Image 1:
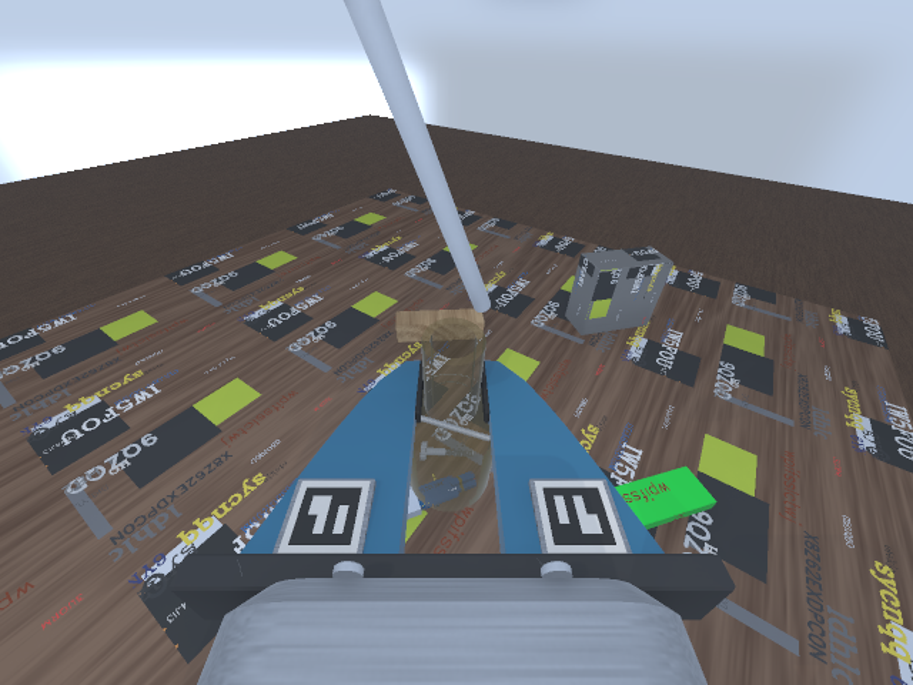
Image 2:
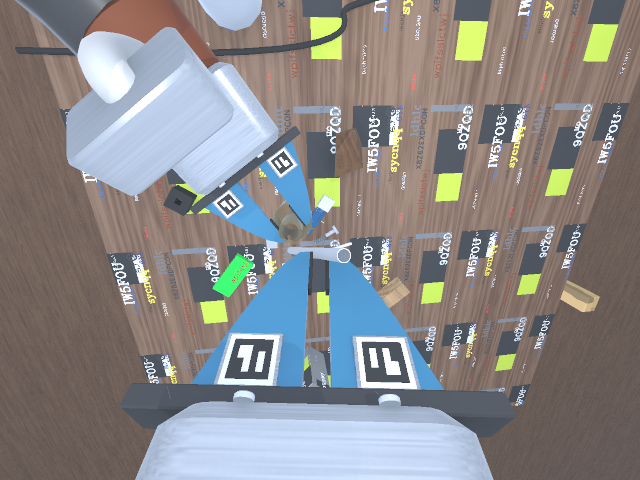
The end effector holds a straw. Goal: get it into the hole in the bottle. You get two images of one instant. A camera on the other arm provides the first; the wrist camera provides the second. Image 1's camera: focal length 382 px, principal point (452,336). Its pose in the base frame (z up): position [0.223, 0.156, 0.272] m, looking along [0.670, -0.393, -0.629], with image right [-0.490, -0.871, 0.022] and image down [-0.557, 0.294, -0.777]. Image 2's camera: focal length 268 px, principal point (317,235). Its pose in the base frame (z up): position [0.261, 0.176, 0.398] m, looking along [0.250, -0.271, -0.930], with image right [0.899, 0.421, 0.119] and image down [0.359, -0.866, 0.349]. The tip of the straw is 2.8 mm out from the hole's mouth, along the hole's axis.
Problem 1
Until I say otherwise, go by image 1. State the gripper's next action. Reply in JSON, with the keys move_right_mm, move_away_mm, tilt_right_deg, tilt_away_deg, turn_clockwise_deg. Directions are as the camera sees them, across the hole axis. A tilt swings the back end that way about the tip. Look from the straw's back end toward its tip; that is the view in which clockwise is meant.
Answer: {"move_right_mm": -7.3, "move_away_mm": -11.8, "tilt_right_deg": 19, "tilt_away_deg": 7, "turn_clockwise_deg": 0}
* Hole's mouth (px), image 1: (453,340)
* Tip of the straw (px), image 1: (482,305)
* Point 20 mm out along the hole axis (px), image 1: (456,283)
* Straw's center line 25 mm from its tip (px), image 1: (456,239)
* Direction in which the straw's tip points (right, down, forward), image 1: [0.31, 0.58, 0.76]
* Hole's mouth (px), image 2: (290,231)
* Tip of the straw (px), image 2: (290,250)
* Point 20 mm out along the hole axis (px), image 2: (288,238)
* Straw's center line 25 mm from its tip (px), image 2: (296,250)
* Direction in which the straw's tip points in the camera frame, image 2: [-0.25, 0.04, 0.97]
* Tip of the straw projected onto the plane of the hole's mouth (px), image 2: (290,249)
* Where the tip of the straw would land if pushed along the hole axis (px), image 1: (481,312)
